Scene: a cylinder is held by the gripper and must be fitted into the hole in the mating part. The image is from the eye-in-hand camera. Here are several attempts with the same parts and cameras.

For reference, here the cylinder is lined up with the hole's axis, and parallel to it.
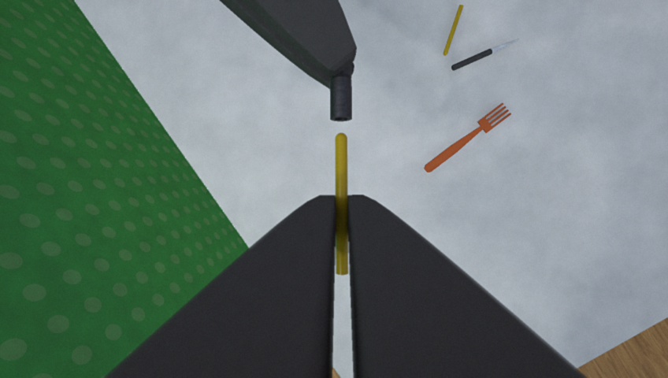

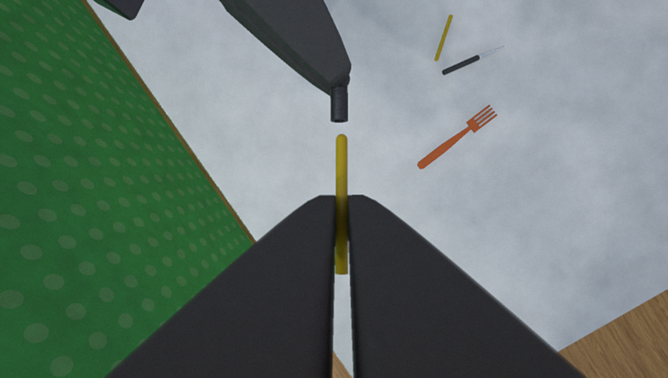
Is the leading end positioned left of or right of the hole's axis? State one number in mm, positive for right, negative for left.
1
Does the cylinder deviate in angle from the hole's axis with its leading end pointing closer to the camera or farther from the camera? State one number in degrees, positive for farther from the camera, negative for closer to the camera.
9
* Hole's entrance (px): (339, 120)
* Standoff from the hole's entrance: 12 mm

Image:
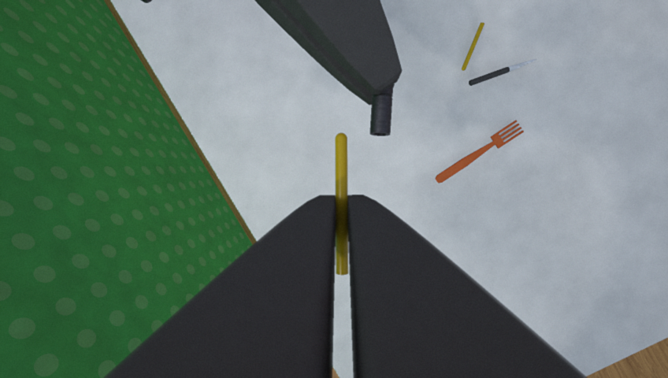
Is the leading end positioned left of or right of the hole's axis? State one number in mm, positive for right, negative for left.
-17
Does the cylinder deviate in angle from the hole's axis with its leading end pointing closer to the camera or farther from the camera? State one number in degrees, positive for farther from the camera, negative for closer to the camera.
0
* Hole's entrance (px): (379, 134)
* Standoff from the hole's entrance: 2 mm
